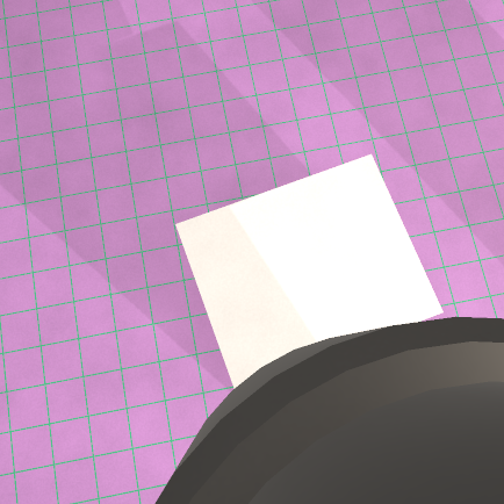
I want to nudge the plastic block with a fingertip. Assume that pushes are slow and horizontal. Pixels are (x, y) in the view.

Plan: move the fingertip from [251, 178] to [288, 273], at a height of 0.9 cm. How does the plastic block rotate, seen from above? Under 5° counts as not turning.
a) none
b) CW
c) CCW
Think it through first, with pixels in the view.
In the view, it goes mostly down.
The center of mass is at [297, 280]. Projected to the push's height, it's at [292, 288].
The push's line passes through the center of mass.
Pushing down, through the center of mass, slides it with almost no turn.
Answer: a
